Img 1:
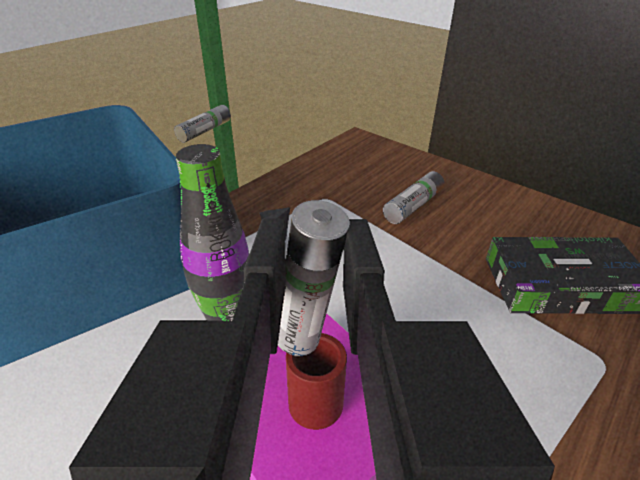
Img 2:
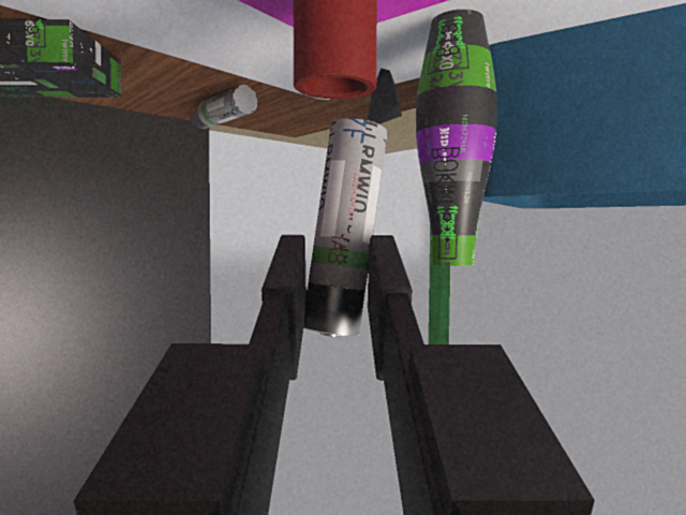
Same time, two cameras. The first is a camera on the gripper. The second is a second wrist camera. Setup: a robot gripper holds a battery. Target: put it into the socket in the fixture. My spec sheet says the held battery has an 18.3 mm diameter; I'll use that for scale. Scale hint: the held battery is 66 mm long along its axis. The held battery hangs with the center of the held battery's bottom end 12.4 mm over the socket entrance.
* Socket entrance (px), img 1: [316, 355]
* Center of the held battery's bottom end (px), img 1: [297, 336]
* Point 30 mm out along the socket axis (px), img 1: [316, 307]
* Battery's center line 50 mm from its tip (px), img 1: [314, 251]
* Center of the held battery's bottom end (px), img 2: [359, 127]
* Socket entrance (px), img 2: [334, 87]
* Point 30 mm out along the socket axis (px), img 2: [334, 183]
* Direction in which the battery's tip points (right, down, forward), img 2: [0.14, -0.99, 0.05]
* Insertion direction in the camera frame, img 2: [0.01, -1.00, -0.06]
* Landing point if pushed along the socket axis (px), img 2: [359, 88]
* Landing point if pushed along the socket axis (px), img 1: [298, 355]
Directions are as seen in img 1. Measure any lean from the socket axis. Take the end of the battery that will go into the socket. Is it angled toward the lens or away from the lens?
Away from the lens
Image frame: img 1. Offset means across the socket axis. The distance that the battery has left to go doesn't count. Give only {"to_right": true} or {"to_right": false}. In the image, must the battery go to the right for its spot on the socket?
{"to_right": true}
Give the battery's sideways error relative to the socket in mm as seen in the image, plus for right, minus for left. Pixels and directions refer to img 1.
-8 mm
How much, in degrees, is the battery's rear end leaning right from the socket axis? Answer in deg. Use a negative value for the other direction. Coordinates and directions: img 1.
7.7
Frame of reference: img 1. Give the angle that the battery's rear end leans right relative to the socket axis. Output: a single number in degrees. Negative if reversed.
7.7
